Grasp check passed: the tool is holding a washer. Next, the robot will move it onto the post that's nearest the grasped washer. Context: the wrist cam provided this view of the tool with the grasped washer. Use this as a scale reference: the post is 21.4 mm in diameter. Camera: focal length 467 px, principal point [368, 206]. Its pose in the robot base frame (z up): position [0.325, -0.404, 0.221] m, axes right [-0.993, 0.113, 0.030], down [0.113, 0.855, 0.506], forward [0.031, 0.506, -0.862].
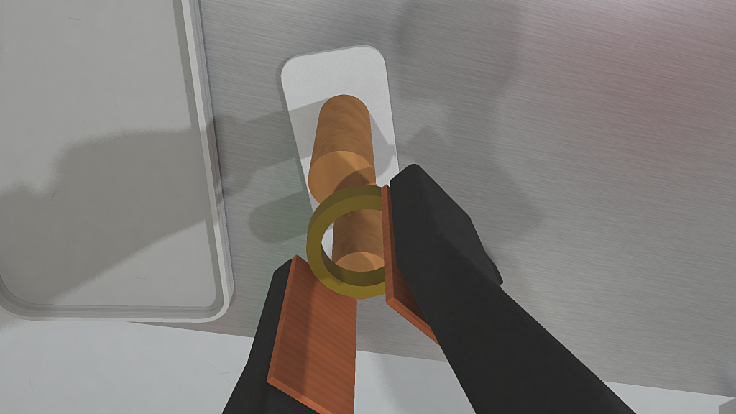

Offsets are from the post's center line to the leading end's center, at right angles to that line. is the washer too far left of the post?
no

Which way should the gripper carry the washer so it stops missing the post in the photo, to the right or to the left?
It should carry it to the left.

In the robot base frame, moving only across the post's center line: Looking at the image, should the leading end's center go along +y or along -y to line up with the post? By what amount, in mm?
2.1 mm -y

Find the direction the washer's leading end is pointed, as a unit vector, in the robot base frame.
[0.06, 0.09, -0.99]

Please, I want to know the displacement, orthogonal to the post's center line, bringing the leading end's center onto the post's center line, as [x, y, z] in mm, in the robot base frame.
[5.8, -2.1, 0.0]

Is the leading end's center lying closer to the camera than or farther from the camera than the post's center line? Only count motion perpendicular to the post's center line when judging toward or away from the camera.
Farther

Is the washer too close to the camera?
No.

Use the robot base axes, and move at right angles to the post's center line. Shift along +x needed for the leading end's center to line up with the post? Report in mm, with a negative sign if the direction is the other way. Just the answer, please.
5.8

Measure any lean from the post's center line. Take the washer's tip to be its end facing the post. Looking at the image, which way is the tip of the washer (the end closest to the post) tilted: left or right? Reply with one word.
left

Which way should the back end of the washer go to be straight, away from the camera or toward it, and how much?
Away from the camera, 5 degrees.
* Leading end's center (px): [363, 235]
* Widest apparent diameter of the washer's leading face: 111 px
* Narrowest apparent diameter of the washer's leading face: 97 px
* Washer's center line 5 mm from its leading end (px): [364, 245]
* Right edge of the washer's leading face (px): [418, 234]
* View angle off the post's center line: 27 degrees
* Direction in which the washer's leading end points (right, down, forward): [-0.08, -0.42, 0.90]
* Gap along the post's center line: 28.1 mm
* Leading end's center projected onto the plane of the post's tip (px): [361, 186]
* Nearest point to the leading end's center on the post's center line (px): [340, 231]
